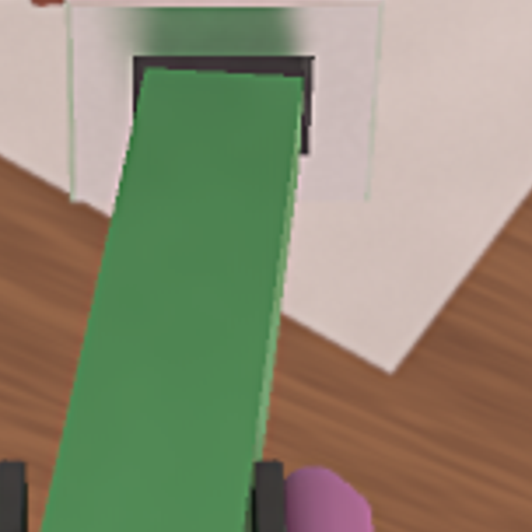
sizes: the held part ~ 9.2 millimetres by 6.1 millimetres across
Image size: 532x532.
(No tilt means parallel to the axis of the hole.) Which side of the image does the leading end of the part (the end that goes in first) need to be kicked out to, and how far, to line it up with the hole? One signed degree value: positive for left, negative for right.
6°
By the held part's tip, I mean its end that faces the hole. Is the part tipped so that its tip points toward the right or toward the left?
Its tip points toward the right.
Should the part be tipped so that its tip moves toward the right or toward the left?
Its tip should move toward the left.
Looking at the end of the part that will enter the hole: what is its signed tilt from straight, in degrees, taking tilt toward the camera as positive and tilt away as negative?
-10°
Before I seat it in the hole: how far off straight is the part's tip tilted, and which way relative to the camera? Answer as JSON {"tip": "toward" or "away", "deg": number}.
{"tip": "away", "deg": 10}
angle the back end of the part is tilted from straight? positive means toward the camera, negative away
+10°
